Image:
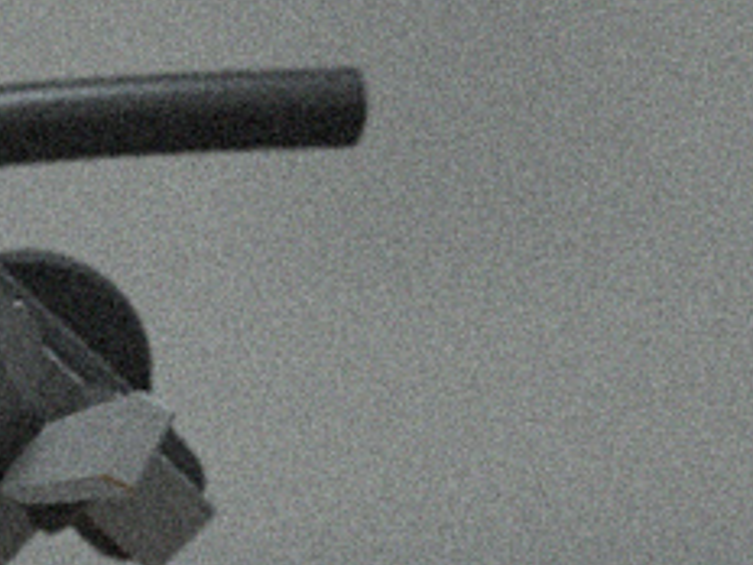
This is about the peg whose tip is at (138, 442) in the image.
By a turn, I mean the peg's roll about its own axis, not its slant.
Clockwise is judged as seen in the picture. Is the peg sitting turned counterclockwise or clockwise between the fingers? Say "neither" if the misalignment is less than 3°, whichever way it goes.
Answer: Counterclockwise

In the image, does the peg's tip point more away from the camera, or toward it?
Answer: Toward

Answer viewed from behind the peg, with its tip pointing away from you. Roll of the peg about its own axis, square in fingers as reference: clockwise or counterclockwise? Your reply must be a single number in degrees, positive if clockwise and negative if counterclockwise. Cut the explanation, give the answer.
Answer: 15

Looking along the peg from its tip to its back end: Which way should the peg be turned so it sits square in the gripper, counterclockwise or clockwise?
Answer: Clockwise

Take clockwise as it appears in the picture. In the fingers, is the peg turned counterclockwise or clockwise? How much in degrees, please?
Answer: Counterclockwise, 15°
